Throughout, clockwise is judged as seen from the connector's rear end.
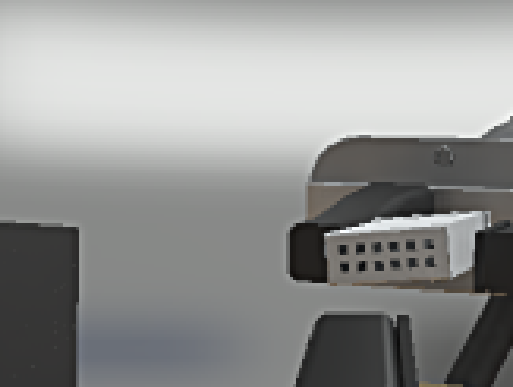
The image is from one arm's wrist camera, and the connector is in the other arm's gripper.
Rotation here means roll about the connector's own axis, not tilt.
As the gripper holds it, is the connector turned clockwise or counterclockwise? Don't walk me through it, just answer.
clockwise
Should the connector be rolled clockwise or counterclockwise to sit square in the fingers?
counterclockwise
